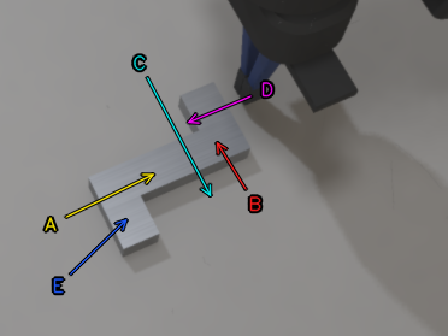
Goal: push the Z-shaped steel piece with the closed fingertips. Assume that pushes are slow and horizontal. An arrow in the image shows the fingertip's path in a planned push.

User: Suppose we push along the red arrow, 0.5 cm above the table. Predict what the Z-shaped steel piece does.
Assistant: It slides, and turns counterclockwise by about 20° (seen from above).
